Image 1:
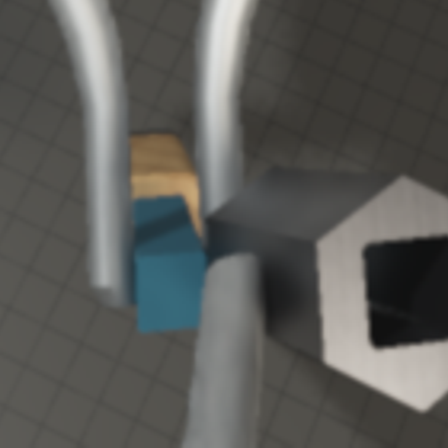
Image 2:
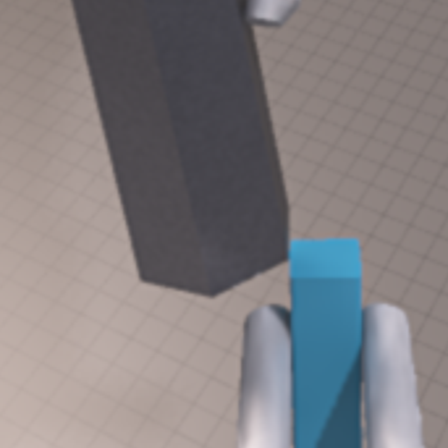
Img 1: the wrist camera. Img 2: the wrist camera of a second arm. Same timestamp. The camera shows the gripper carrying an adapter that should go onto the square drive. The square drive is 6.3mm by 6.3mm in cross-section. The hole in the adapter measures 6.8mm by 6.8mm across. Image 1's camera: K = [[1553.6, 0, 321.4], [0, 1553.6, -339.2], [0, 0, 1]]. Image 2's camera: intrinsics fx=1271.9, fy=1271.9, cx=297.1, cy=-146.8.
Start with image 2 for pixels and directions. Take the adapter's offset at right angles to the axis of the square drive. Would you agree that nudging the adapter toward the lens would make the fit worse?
Yes

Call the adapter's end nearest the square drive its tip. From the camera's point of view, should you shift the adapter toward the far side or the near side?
The far side

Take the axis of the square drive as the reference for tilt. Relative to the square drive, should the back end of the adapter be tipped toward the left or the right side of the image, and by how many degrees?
Toward the right side, 9 degrees

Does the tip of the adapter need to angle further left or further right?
Further left

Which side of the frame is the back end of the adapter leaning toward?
Left

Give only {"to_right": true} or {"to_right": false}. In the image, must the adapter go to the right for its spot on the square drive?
{"to_right": true}

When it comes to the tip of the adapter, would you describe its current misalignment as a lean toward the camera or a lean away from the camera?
Away

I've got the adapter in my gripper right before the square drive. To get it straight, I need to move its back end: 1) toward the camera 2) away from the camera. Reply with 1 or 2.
2
